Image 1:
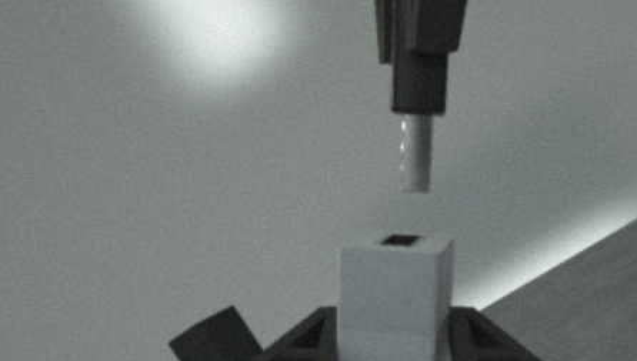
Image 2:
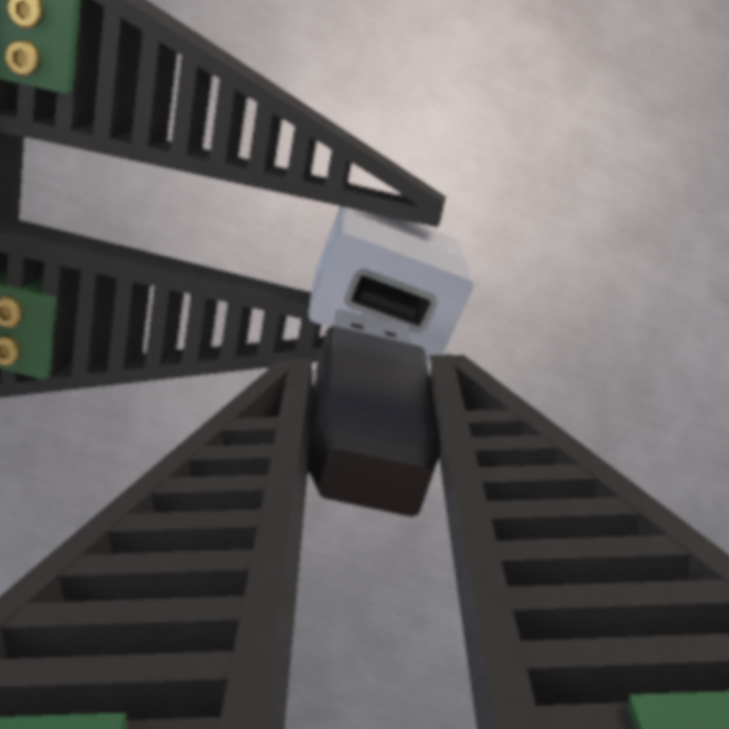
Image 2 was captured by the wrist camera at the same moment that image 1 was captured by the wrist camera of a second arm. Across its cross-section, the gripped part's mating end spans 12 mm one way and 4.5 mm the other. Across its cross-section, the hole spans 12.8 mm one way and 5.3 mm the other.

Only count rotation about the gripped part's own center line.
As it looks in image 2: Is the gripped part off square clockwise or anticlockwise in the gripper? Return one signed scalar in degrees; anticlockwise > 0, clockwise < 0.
-16.5

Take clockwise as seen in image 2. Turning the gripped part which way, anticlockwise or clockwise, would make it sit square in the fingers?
anticlockwise
